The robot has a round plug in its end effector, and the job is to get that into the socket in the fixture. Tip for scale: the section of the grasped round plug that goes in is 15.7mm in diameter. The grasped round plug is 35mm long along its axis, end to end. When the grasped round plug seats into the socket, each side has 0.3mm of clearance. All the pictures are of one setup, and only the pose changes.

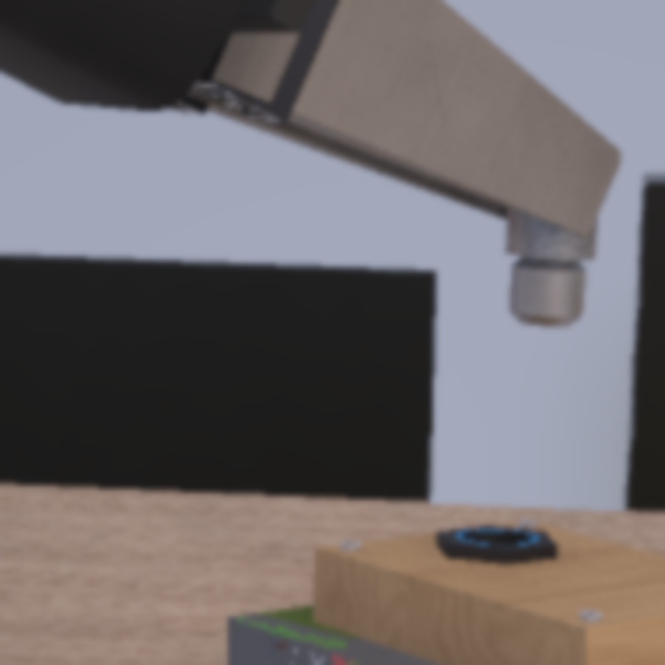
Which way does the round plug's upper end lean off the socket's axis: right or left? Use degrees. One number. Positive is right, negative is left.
1.9

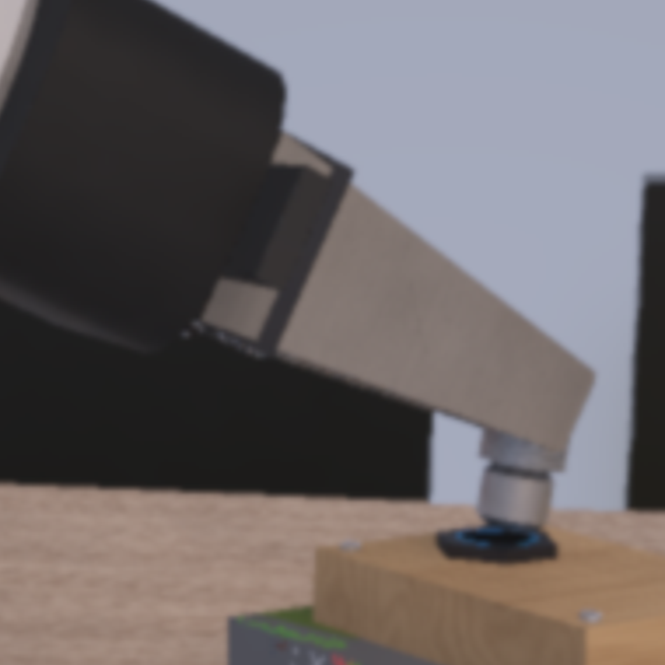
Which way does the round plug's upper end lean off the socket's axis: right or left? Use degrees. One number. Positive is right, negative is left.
7.9

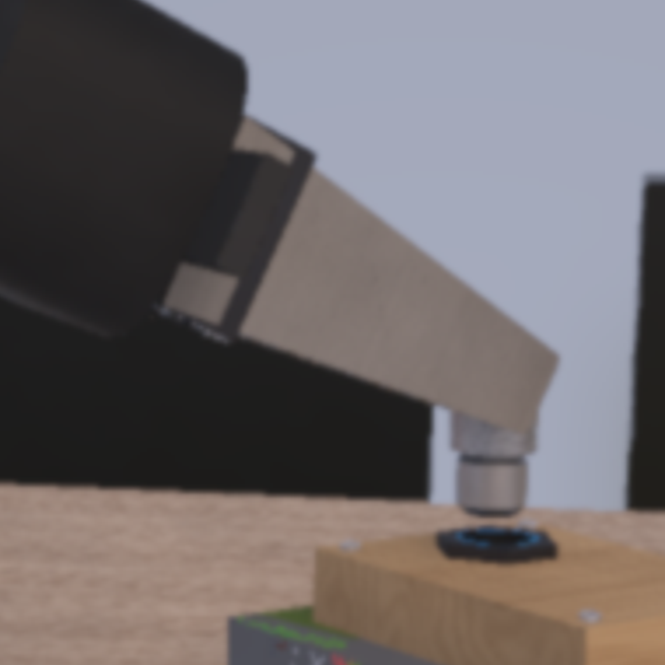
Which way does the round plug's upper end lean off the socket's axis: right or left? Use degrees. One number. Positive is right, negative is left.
0.0

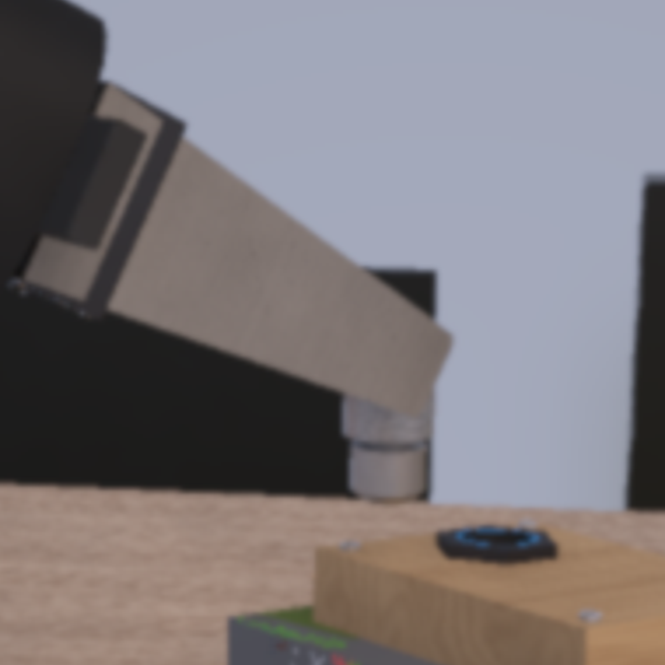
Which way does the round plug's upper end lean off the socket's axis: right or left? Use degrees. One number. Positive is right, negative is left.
-0.1

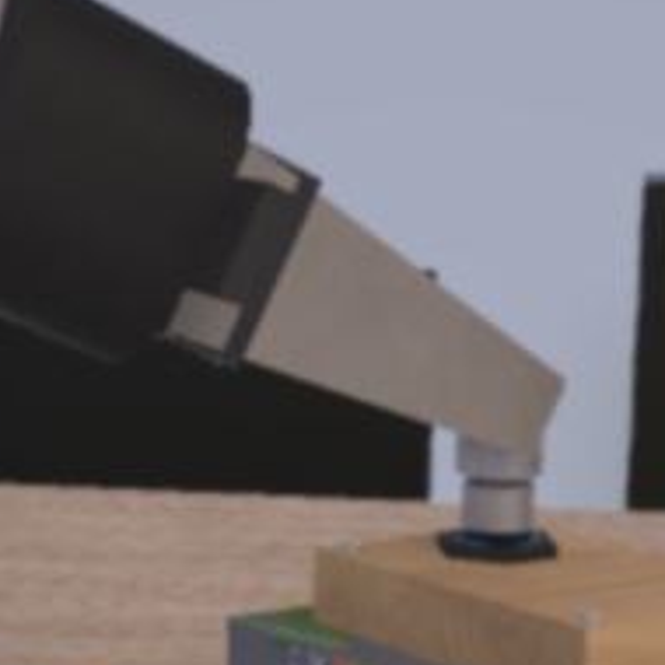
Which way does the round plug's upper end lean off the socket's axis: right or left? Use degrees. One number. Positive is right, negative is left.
0.0

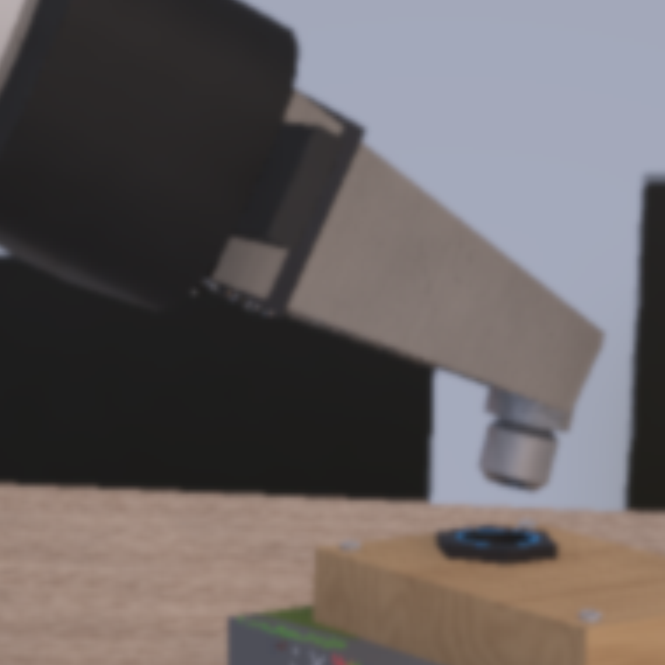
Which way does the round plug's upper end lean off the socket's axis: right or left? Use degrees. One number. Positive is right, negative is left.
11.4

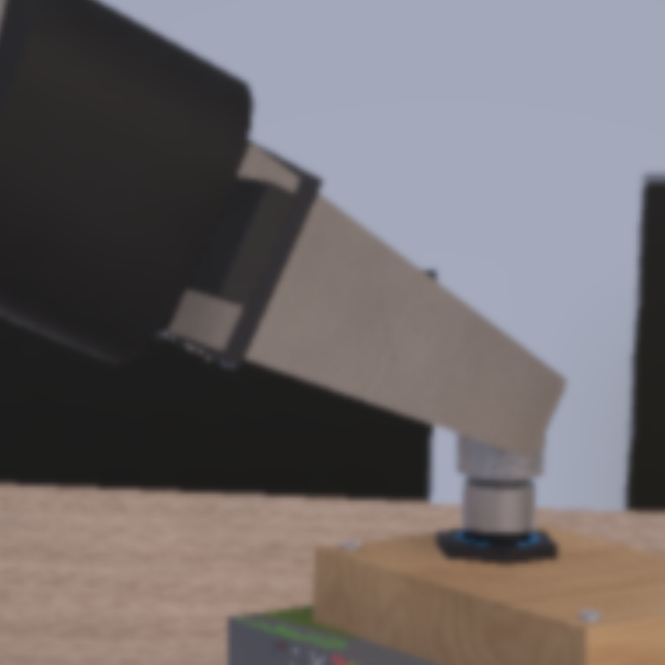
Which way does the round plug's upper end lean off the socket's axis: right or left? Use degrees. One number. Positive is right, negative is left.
0.0

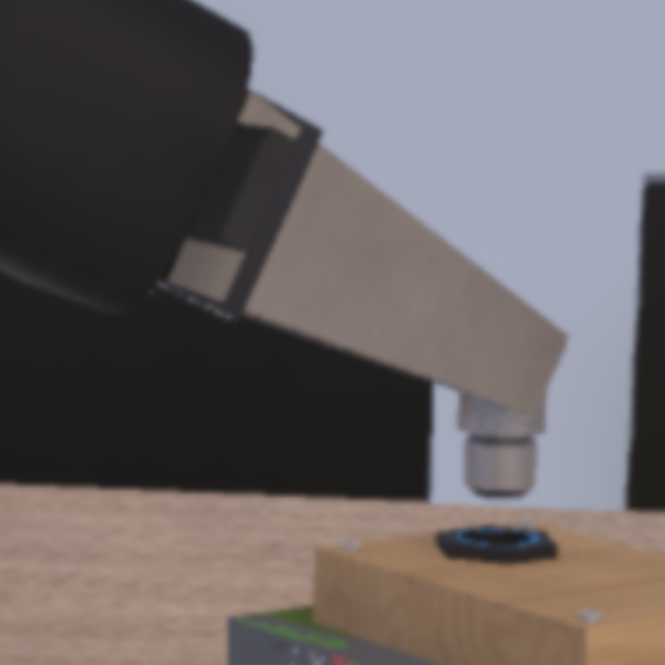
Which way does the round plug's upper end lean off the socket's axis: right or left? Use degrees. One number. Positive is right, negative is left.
0.0
